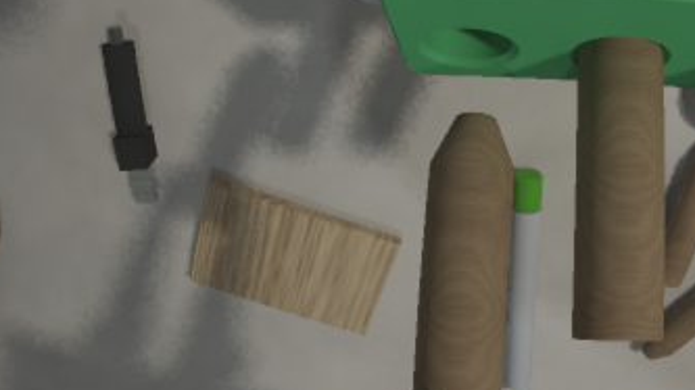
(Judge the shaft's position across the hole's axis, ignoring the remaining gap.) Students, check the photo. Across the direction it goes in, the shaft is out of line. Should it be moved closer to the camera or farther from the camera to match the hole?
Closer

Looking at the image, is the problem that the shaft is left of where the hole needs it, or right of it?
It's right of it.

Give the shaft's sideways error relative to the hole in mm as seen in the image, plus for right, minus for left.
+2.1 mm

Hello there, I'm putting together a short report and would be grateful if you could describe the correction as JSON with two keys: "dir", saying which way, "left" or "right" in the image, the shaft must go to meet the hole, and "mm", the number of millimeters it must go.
{"dir": "left", "mm": 2.1}

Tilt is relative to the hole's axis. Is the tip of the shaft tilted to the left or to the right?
The tip is tilted to the right.

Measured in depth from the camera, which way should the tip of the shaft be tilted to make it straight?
Toward the camera

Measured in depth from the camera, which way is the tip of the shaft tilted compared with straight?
Away from the camera
